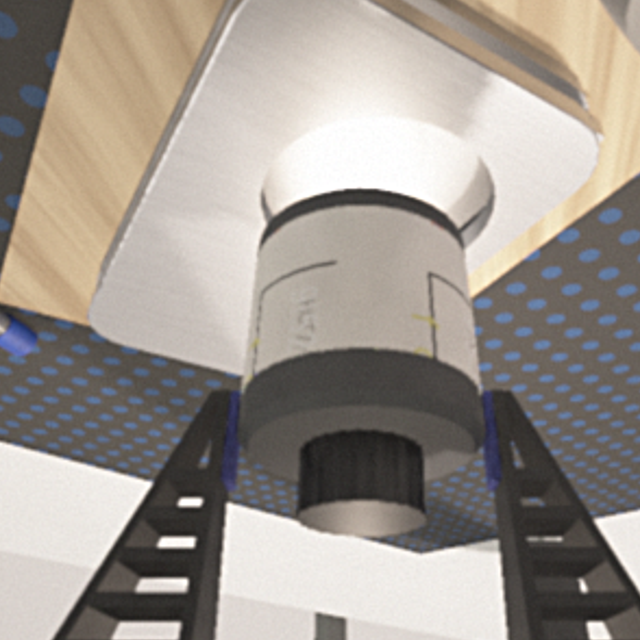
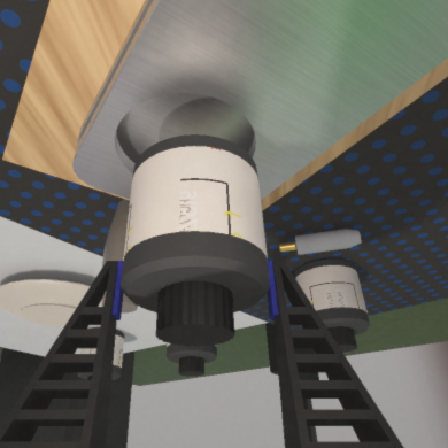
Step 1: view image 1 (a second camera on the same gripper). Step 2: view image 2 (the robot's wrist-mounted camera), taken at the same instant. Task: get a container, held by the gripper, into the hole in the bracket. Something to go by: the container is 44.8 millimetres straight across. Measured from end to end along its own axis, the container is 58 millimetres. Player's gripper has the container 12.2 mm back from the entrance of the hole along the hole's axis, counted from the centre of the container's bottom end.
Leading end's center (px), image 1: [361, 250]
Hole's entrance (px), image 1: [377, 209]
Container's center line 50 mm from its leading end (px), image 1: [361, 472]
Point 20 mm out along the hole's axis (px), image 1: [378, 279]
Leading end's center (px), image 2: [195, 173]
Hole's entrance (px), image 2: [185, 148]
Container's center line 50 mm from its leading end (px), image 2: [195, 306]
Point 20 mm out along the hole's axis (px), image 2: [184, 191]
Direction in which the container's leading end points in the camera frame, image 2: [0.00, -0.83, 0.56]
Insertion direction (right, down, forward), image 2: [0.00, -0.83, 0.56]
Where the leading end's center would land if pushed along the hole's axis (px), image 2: [195, 149]
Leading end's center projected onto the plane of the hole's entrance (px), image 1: [361, 208]

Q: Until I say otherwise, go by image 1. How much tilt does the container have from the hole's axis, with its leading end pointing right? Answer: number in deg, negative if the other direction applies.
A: 0
